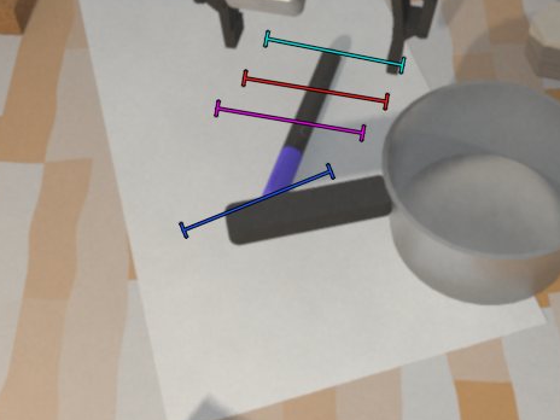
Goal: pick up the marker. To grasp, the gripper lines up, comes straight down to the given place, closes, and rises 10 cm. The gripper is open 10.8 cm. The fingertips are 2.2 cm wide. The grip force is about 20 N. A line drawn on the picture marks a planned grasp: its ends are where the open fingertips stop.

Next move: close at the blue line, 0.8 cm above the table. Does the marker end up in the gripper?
No
